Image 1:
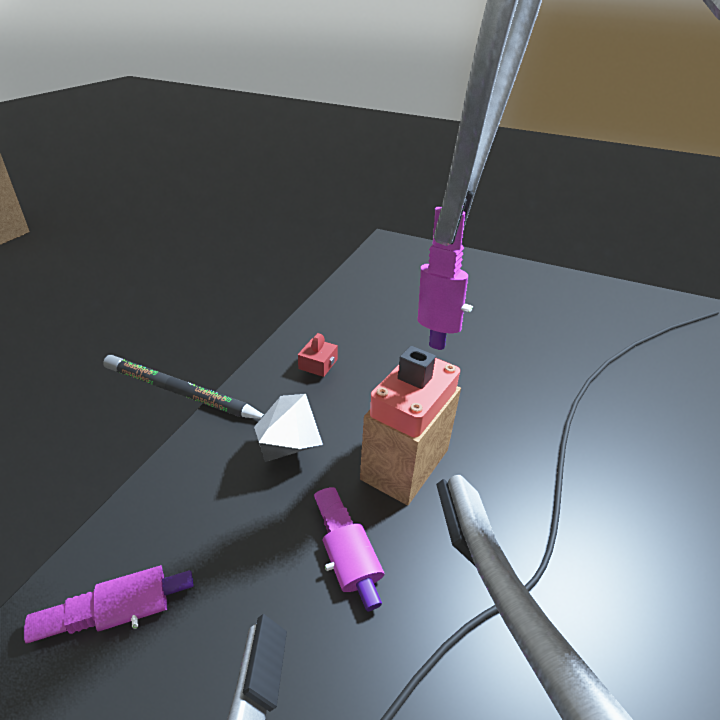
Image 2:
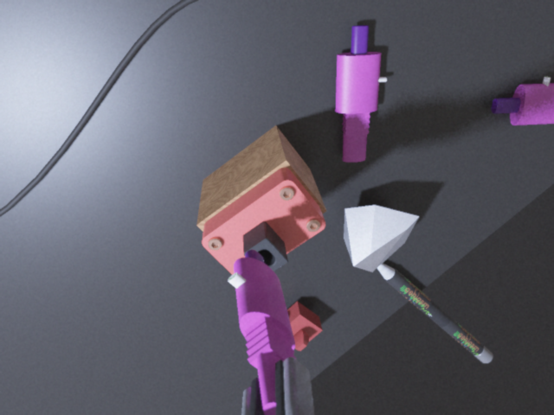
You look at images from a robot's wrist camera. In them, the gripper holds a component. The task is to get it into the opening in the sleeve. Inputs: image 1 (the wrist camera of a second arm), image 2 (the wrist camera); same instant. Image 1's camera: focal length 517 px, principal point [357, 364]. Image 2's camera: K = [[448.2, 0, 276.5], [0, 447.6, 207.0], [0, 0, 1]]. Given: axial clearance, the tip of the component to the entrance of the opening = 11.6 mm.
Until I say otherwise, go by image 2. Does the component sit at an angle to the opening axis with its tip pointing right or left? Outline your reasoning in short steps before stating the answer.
Tip at [254, 257]
50 mm back along its center line: [270, 345]
If it were straight, that would be at [261, 345]
The difference has a component of 9.0 px right
At about 3.17 px/mm, that's 9.0 / 3.17 = 2.8 mm
Its back end leans asin(2.8 / 50) = 3° that way, so its tip points left
=> left
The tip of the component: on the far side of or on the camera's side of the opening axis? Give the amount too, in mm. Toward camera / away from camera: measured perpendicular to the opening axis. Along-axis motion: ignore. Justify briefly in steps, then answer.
Image 2: tip at [254, 257], opening at [266, 258]
Image 1: tip at [436, 346], opening at [418, 355]
Let g be the gap along the axis, d the offset away from image 2's camera, and s the offset to the right in image 2
s ≈ -5.1 mm
In image 2 it looks -1.1 mm out along the axis: 0.56 g + 0.83 d + 0.02 s = -1.1
In image 1 it looks 6.5 mm out along the axis: 0.8 g + 0.49 d - 0.33 s = 6.5
Solving: g = 11.5 mm, d = -9.0 mm
=> camera's side, 9.0 mm
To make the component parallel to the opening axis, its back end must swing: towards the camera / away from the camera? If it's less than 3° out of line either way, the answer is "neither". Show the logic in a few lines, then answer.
Tip at [254, 257]
50 mm back along its center line: [270, 345]
If it were straight, that would be at [261, 345]
The difference has a component of 1.4 px away from the camera
At about 2.35 px/mm, that's 1.4 / 2.35 = 0.6 mm
Its back end leans asin(0.6 / 50) = 1° that way, so its tip points towards the camera
=> neither
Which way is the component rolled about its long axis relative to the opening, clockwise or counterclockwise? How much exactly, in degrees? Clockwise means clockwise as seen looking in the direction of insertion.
counterclockwise, 3°
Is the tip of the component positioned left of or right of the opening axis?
left
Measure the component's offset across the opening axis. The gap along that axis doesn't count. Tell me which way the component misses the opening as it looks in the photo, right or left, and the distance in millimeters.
Left, 5.1 millimeters
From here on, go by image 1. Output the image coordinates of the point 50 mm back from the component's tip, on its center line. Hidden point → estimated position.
[445, 262]
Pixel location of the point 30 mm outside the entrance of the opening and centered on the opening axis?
[424, 310]
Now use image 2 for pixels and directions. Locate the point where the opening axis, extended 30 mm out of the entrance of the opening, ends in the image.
[271, 301]
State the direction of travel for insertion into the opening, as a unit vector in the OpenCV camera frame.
[-0.09, -0.46, 0.88]
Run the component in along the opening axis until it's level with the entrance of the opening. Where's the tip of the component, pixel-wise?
[252, 242]
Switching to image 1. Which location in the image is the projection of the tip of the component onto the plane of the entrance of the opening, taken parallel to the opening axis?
[434, 363]
